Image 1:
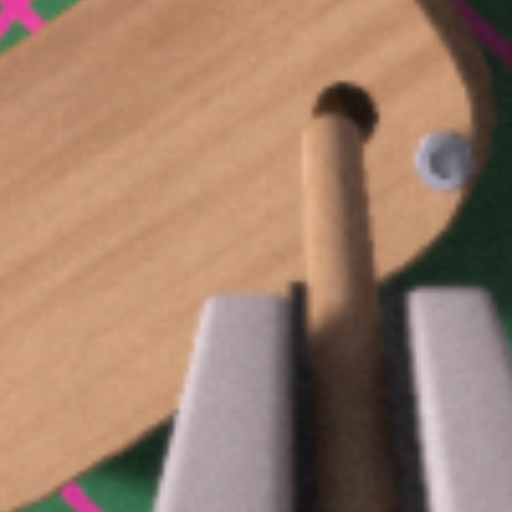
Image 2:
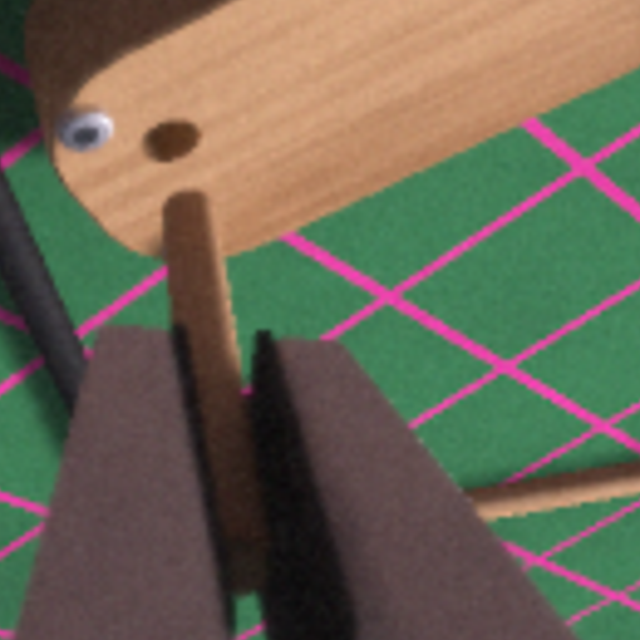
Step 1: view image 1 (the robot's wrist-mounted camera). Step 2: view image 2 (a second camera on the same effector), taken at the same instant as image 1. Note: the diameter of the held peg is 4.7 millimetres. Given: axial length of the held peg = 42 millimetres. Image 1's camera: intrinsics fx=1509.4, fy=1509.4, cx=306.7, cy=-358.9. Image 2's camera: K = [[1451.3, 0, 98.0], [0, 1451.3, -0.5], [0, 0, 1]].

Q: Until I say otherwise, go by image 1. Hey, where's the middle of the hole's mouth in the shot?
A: [345, 116]

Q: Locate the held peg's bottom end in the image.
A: [331, 139]

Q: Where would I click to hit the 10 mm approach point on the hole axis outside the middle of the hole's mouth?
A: [321, 137]

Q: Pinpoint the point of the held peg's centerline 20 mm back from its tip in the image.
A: [342, 298]

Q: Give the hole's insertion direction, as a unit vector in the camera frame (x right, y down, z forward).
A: [0.21, 0.14, 0.97]

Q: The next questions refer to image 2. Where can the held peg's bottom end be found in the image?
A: [188, 211]

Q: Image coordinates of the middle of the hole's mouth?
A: [170, 141]

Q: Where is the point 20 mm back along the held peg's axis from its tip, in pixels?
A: [205, 348]

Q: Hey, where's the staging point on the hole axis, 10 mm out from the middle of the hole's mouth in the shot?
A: [197, 227]

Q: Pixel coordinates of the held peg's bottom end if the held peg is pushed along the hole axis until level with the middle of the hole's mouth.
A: [166, 139]

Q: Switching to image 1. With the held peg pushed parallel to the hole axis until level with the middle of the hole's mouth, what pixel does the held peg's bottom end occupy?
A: [350, 121]

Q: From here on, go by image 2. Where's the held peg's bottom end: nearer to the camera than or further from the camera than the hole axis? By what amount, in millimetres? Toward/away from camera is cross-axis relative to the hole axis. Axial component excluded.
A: 1 mm nearer

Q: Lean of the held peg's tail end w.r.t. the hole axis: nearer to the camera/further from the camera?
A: Nearer

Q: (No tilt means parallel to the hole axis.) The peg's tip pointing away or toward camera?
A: away

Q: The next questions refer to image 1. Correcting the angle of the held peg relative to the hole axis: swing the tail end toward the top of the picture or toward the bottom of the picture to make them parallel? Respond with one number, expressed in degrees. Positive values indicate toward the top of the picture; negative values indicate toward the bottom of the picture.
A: 20

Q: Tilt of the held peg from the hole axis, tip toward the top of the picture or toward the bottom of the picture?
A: Up
